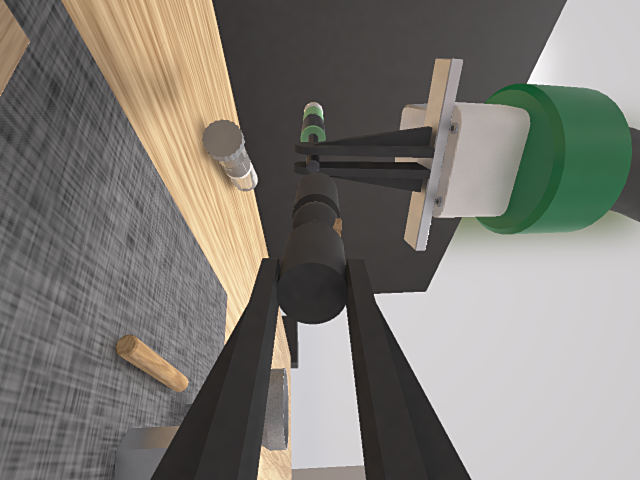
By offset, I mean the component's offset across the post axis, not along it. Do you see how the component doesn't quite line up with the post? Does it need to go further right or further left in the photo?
It needs to go further left.

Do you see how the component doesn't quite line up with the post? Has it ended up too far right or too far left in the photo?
It's ended up too far right.

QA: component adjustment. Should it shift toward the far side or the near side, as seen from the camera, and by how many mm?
Near side, 0.7 mm

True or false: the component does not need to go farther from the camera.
True

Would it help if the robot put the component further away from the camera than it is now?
No
